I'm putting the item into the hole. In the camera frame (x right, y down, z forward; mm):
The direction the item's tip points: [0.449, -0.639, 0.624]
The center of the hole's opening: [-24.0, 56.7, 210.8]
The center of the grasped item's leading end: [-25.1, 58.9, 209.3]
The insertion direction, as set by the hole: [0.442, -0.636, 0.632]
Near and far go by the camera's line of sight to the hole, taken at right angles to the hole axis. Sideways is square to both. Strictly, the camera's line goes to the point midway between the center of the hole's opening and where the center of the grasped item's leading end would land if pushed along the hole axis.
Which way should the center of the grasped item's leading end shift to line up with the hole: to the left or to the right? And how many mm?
left, 0.2 mm
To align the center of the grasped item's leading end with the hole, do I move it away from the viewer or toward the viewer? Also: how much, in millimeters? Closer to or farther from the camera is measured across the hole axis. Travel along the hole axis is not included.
toward, 0.3 mm
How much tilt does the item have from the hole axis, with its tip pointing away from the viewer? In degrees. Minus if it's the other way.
-1
